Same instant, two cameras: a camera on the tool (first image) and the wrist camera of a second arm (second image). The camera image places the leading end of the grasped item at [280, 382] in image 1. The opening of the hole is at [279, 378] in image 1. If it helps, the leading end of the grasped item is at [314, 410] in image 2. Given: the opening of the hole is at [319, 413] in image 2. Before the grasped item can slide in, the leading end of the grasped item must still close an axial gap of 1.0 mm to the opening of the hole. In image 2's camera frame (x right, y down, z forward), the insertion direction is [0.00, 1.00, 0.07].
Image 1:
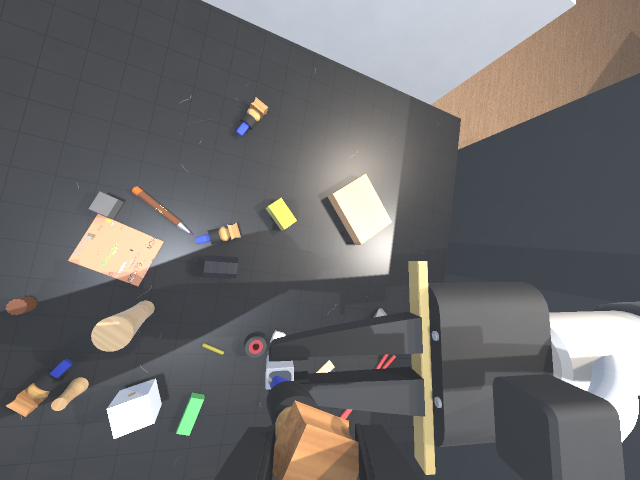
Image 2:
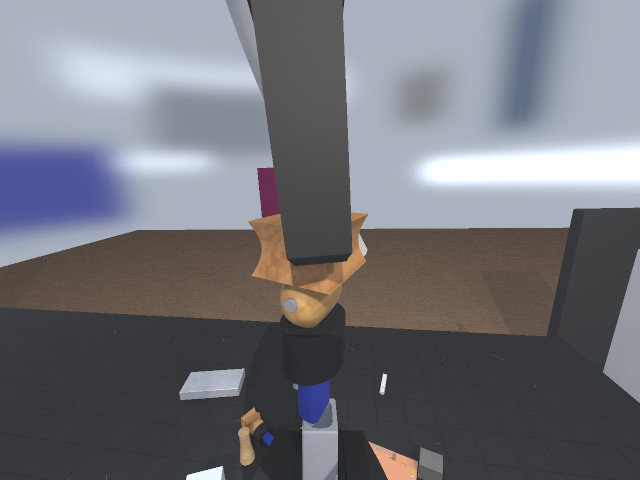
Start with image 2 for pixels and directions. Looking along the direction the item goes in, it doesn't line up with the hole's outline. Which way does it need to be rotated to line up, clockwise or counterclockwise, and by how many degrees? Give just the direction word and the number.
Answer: counterclockwise 28
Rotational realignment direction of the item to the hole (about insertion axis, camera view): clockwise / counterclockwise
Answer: counterclockwise
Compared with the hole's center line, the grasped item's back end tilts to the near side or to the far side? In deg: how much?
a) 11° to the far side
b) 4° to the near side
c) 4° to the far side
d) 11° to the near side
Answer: d
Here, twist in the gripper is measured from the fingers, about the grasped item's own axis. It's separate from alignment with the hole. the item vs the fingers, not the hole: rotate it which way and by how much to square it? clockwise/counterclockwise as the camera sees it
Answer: counterclockwise, 29°
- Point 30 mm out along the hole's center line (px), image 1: [281, 413]
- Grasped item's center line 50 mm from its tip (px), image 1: [314, 454]
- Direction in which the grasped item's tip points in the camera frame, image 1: [-0.36, 0.07, 0.93]
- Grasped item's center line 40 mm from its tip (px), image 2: [313, 285]
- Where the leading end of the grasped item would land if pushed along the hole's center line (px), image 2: [314, 413]
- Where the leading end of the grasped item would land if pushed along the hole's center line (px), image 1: [279, 381]
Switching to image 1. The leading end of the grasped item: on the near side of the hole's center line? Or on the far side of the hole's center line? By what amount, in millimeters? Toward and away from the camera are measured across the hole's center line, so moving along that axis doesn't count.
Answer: Far side, 1.5 mm
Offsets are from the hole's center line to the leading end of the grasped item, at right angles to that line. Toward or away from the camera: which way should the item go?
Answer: Toward the camera
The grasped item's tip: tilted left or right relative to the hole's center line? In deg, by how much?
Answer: Left, 11°
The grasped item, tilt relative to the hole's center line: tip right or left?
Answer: Left
